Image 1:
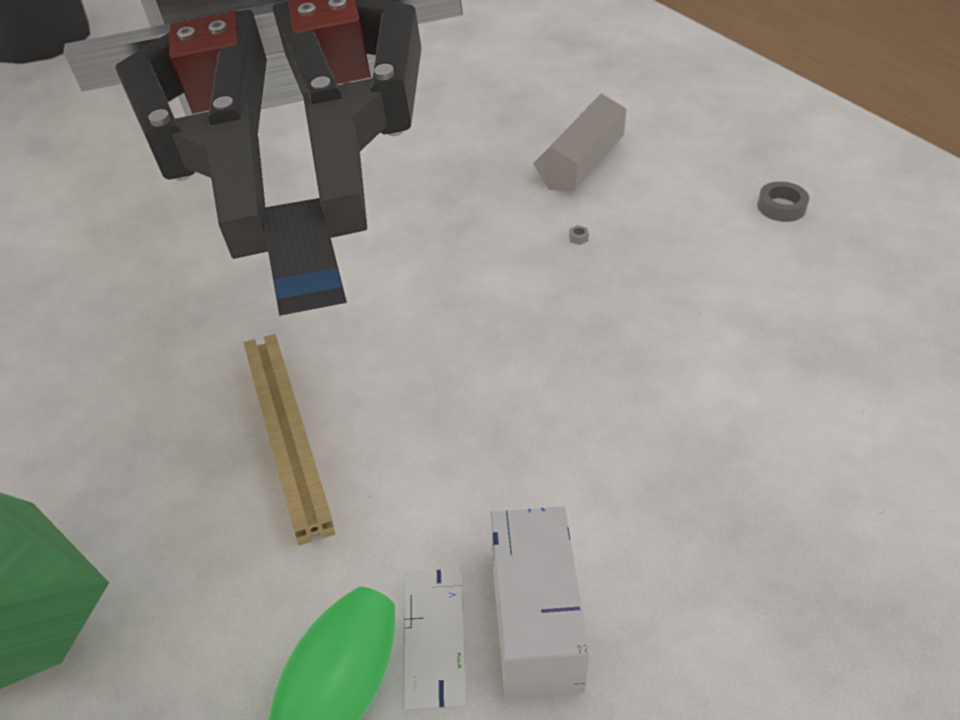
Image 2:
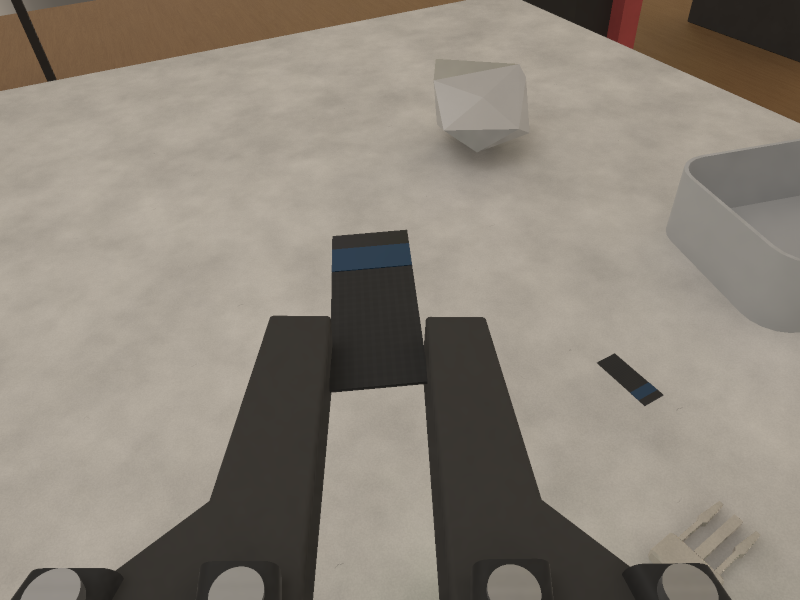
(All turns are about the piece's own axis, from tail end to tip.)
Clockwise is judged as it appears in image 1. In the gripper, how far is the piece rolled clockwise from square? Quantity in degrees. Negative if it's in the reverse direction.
+5
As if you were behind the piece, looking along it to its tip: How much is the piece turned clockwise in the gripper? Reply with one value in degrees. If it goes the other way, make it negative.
-5
